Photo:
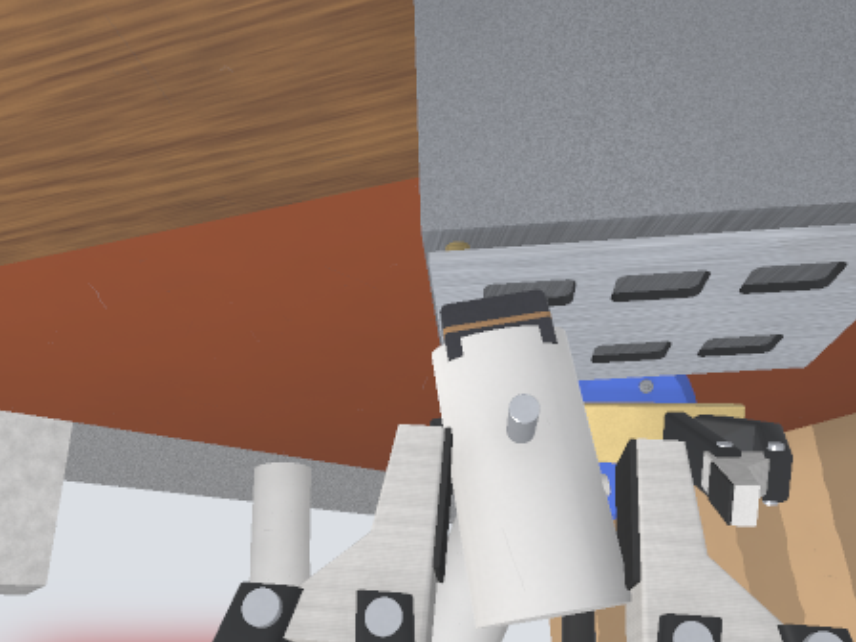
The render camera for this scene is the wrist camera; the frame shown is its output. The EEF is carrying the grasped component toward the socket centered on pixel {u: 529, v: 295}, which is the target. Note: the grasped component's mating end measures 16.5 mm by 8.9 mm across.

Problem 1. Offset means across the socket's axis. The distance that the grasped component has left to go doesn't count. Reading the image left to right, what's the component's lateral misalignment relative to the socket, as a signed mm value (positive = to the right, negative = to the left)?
-6.9 mm
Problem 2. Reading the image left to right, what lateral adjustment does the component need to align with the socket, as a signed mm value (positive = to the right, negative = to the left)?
+6.9 mm
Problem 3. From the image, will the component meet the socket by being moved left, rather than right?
No
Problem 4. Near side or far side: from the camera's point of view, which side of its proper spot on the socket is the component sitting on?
Near side
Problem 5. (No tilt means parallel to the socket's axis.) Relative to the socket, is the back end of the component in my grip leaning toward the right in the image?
Yes
